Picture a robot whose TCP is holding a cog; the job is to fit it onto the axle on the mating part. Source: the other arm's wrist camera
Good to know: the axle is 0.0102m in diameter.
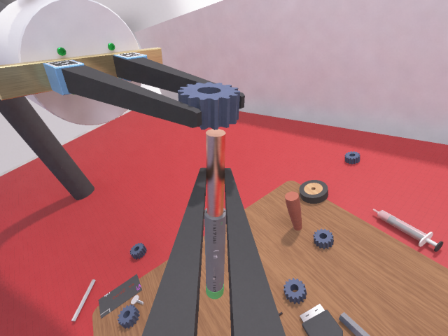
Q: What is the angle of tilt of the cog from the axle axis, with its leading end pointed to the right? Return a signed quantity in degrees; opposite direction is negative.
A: 0
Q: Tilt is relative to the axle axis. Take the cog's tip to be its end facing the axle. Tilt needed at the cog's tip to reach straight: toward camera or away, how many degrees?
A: Toward, 2°
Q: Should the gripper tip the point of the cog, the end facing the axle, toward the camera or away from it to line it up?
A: Toward the camera
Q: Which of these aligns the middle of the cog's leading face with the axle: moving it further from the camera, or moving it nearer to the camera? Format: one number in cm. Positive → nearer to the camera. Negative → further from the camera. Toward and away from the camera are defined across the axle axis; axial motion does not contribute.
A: -0.3
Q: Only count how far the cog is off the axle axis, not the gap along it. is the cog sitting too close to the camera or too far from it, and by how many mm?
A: too close to the camera, 3 mm
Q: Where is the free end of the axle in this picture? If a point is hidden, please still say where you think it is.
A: (215, 132)
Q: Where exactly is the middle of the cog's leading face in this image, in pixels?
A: (209, 117)
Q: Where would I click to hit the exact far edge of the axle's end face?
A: (215, 128)
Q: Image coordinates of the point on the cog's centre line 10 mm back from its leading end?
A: (209, 97)
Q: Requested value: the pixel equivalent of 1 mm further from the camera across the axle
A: 0.8
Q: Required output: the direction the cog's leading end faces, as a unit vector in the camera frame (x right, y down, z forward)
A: [-0.02, 0.84, 0.55]
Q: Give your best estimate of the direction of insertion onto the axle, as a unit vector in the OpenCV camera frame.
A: [-0.02, 0.86, 0.52]
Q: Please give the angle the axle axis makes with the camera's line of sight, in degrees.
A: 67°
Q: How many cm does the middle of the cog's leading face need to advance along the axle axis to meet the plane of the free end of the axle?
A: 0.9 cm
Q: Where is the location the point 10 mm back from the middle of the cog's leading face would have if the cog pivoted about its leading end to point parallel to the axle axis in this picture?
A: (209, 97)
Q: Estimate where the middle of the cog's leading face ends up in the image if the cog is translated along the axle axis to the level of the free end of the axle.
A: (209, 135)
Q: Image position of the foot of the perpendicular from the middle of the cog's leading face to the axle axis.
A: (215, 115)
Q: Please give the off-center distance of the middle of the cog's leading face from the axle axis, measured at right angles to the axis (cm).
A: 0.5 cm
